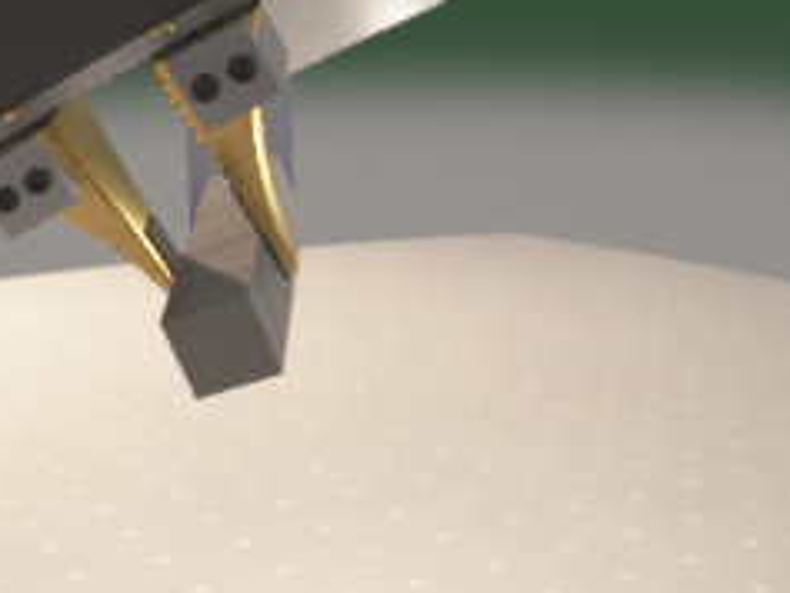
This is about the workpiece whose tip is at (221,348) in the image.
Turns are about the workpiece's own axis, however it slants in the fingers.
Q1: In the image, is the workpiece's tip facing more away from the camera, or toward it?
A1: Toward
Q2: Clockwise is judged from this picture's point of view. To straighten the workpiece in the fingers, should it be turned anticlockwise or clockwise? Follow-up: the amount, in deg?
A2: 8 degrees anticlockwise
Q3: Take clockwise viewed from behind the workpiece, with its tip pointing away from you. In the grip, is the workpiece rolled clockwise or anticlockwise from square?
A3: Anticlockwise
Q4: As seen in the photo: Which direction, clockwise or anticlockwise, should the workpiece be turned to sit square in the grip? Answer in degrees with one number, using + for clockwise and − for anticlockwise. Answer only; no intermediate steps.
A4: -8
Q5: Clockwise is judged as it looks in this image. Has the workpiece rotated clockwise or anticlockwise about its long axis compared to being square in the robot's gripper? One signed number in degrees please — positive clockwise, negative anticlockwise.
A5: 8
